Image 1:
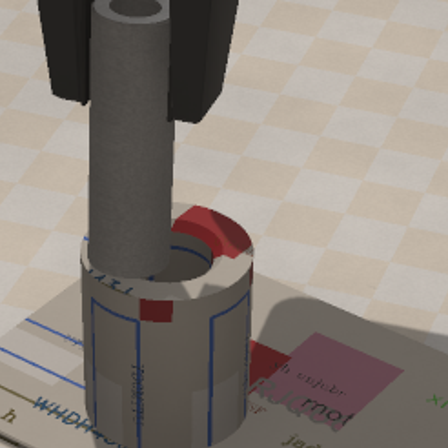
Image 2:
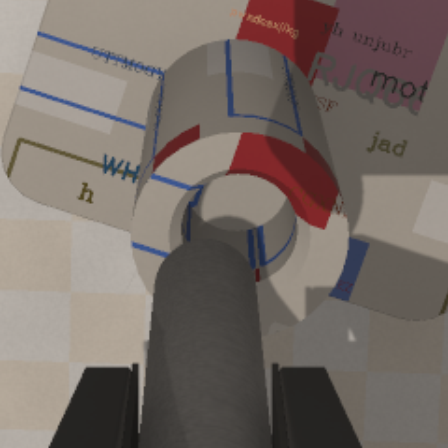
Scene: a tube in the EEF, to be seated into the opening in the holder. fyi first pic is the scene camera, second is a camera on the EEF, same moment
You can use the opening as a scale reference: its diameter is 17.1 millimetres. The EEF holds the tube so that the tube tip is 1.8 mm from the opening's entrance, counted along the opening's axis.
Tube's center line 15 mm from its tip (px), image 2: (205, 356)
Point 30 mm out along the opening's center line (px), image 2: (248, 396)

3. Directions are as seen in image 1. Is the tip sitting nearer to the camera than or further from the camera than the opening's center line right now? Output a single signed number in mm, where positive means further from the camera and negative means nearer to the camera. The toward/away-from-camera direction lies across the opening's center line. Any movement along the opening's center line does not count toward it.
-5

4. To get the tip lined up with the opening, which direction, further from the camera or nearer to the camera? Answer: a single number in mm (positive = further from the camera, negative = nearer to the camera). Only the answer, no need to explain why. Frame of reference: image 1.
5
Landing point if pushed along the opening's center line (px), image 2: (205, 282)
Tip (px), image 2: (205, 290)
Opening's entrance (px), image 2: (239, 236)

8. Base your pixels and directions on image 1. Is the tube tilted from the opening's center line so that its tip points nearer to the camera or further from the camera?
Nearer

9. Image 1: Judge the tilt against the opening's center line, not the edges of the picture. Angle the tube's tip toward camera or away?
away
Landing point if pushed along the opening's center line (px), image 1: (128, 265)
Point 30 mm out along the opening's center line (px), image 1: (167, 103)
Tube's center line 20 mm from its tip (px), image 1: (131, 156)
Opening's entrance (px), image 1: (167, 250)
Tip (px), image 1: (128, 257)

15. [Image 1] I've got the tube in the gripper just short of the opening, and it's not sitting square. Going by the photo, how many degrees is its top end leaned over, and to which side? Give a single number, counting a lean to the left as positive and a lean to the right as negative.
-2°

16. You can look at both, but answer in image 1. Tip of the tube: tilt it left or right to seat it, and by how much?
Right by 2°
